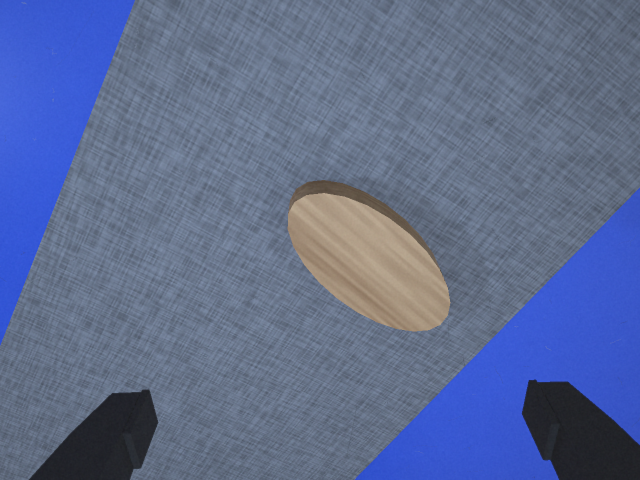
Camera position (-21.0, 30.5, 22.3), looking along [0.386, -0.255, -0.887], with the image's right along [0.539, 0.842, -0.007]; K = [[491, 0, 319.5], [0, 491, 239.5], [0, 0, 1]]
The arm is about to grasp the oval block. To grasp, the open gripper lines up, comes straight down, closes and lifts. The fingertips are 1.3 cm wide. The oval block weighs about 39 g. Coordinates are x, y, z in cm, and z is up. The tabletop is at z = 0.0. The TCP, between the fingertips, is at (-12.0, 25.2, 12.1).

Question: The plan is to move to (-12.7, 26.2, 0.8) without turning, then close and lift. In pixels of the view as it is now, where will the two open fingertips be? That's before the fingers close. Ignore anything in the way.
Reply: (232, 209) and (451, 201)

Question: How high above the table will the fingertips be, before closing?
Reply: 0.8 cm

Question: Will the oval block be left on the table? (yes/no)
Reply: yes
